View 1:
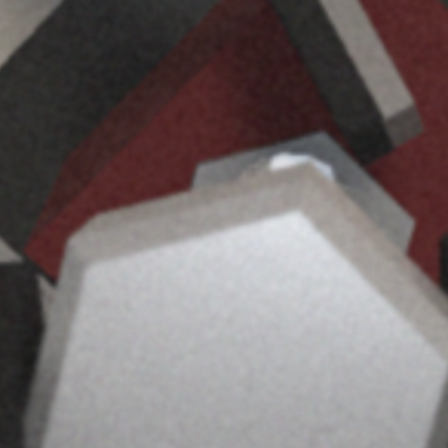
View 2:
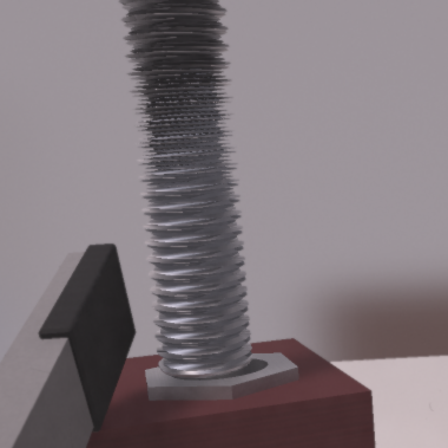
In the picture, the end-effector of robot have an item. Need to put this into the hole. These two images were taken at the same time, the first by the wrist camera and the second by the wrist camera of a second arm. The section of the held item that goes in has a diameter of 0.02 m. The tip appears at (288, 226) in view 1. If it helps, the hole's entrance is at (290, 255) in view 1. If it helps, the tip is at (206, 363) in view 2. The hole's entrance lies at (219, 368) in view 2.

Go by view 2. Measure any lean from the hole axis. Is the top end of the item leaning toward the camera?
Yes
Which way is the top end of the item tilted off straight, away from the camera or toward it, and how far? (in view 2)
Toward the camera, 7 degrees
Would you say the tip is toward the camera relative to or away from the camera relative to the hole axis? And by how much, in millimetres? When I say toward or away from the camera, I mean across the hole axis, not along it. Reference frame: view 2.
toward, 3.8 mm
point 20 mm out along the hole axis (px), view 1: (297, 292)
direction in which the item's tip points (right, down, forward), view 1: [0.02, -0.23, 0.97]
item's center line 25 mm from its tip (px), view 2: (195, 246)
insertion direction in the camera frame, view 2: [0.07, 0.99, 0.12]
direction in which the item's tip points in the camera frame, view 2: [0.04, 0.97, 0.23]
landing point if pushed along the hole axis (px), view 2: (207, 373)
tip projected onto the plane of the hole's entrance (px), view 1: (288, 223)
